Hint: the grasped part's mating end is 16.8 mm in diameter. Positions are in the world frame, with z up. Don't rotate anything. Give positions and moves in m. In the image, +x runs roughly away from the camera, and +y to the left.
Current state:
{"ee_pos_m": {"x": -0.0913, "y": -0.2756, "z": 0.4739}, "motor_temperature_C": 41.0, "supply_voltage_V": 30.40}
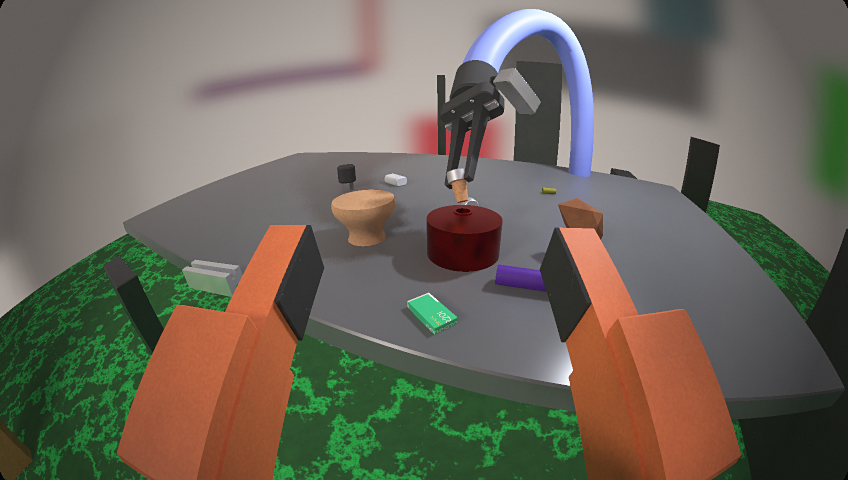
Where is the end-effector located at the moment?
{"x": -0.0913, "y": -0.2756, "z": 0.4739}
